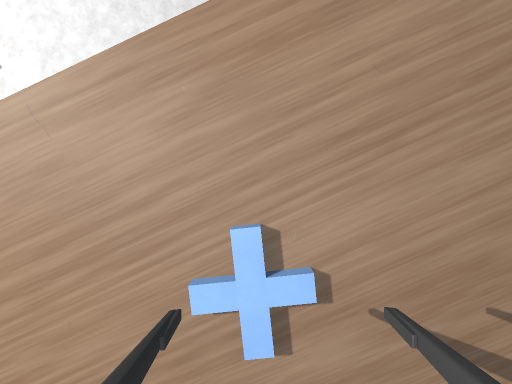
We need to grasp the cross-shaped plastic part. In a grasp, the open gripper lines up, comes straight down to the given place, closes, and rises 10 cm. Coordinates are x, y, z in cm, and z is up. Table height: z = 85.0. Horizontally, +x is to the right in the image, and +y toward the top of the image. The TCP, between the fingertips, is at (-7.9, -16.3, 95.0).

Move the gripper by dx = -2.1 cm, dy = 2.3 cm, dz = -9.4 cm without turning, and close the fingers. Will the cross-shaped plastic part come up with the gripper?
No

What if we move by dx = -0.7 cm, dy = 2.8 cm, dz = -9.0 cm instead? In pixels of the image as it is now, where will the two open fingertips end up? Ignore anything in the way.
(208, 218) and (316, 217)

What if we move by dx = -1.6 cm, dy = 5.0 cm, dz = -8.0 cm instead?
(194, 192) and (309, 191)

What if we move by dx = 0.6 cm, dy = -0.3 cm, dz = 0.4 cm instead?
(192, 325) and (402, 323)

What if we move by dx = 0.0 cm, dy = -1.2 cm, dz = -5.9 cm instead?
(209, 282) and (337, 281)
